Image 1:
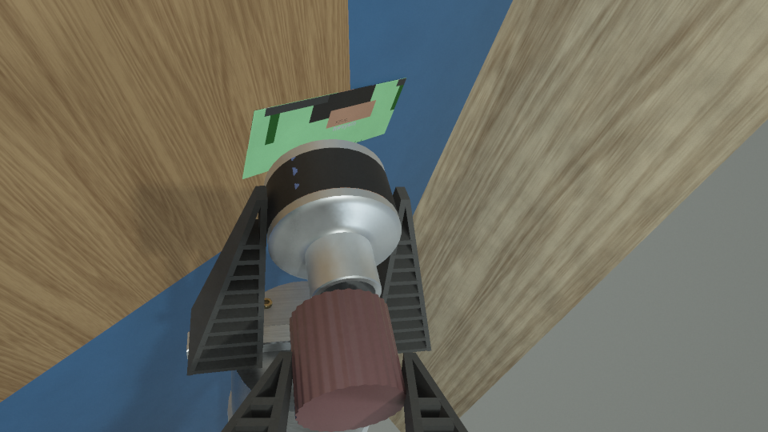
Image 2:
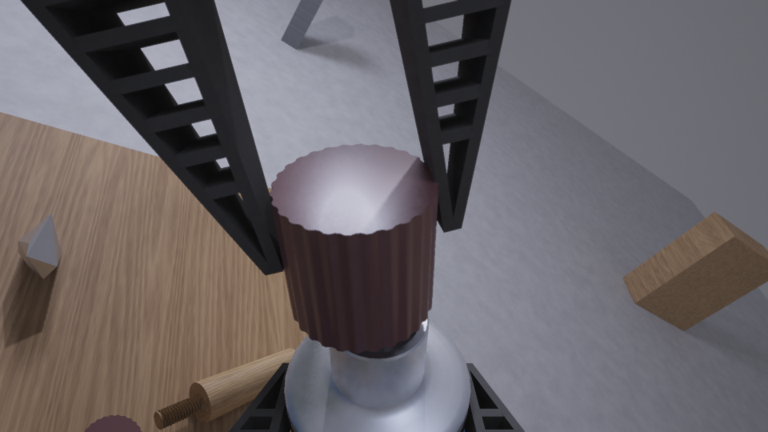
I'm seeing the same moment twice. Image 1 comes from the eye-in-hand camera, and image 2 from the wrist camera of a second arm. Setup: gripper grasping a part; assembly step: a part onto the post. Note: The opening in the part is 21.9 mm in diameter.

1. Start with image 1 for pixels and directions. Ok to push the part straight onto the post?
Not yet. Swing the part's rear end 2° away from the viewer, pivoting on its leading end. Move the part 3.0 mm to the right and 0.9 mm away from the viewer. Then slide it straight on.
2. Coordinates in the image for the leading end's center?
(339, 317)
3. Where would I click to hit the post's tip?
(346, 297)
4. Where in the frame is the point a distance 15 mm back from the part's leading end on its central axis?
(346, 368)
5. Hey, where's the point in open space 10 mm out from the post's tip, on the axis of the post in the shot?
(352, 329)
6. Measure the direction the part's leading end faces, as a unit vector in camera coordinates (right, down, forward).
[-0.18, -0.73, 0.66]
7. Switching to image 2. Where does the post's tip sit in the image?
(378, 317)
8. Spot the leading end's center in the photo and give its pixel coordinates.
(362, 295)
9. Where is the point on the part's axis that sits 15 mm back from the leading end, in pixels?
(358, 233)
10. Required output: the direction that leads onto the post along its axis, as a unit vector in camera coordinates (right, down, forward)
[-0.01, 0.79, 0.61]
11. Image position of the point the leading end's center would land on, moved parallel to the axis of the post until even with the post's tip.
(362, 316)
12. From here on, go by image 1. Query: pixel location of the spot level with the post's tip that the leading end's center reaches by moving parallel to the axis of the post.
(336, 298)
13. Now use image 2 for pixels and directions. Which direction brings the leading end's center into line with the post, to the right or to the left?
right
